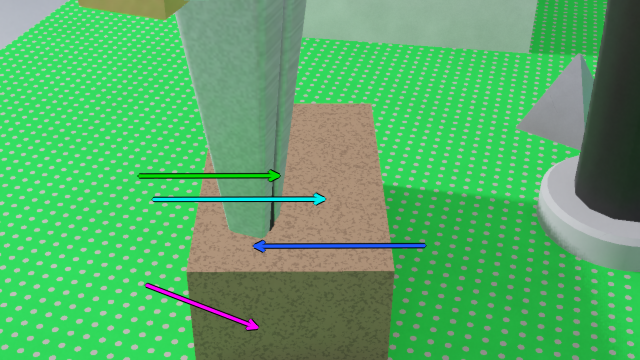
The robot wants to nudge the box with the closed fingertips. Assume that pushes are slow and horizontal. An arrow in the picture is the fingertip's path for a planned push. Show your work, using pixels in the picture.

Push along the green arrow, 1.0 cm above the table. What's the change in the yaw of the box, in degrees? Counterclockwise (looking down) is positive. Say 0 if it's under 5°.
Center of mass: [292, 219]
Path: [139, 175] to [278, 175]
Looking along the push, its line passes 6.7 cm left of the center of mass.
Pushing on the left turns it clockwise.
Answer: -22
